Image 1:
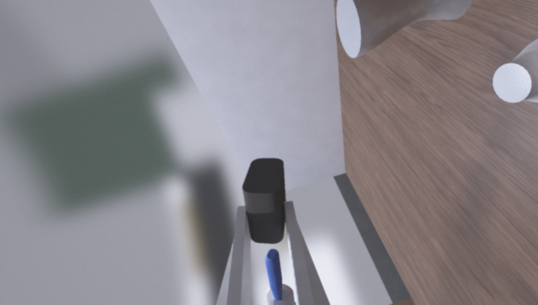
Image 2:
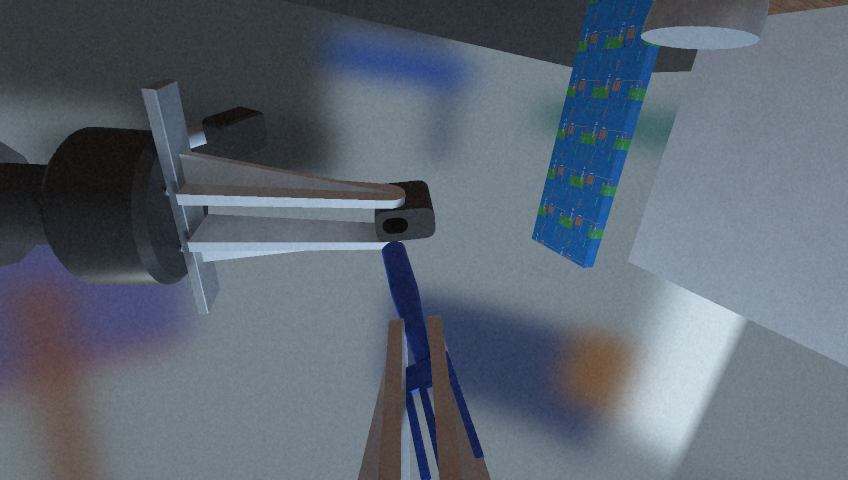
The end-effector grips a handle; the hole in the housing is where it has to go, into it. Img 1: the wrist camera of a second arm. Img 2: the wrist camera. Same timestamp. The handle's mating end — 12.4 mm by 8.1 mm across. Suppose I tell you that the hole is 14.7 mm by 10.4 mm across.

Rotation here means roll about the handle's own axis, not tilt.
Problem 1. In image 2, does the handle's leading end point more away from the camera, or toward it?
away
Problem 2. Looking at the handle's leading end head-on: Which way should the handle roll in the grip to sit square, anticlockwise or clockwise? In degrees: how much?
14° anticlockwise
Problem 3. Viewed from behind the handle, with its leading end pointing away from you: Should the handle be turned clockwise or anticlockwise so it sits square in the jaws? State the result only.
clockwise
